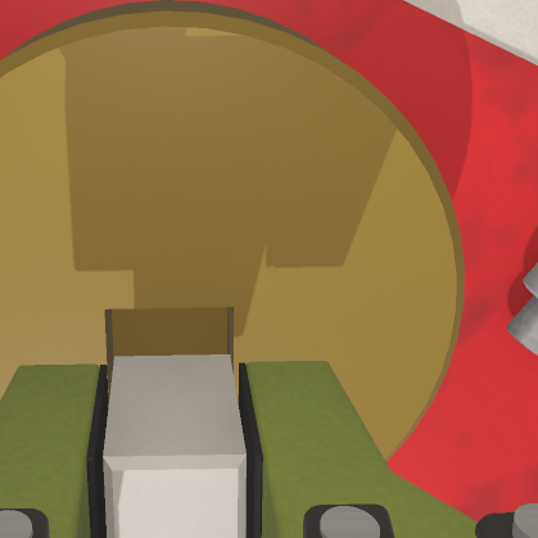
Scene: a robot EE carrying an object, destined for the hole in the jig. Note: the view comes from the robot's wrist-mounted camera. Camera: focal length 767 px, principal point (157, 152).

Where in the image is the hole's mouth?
(170, 365)
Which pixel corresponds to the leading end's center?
(173, 401)
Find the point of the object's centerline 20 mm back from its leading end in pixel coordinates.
(175, 507)
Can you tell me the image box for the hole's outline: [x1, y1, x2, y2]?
[104, 307, 233, 421]
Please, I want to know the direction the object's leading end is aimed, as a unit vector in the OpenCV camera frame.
[0.01, -0.27, 0.96]
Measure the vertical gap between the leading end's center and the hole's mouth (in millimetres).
9.1 mm
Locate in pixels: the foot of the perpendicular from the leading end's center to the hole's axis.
(170, 401)
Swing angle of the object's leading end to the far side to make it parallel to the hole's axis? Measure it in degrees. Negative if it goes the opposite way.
0
